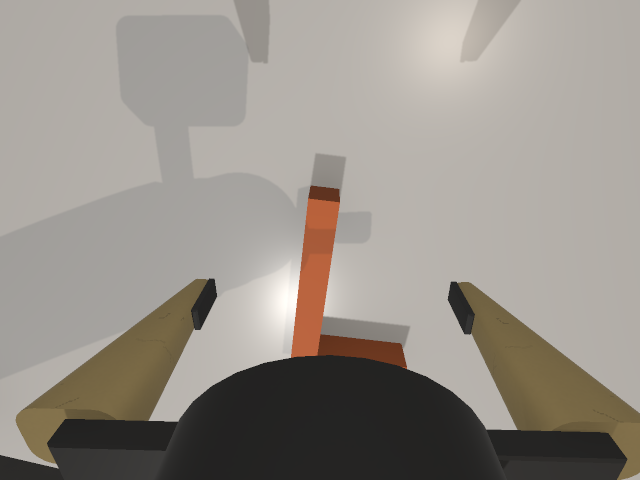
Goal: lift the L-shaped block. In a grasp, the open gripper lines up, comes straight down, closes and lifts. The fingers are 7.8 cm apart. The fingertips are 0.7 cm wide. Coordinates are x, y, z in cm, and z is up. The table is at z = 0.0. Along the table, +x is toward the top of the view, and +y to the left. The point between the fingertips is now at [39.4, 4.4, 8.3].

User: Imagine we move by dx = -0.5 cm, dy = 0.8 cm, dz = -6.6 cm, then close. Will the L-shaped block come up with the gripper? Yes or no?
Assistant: Yes
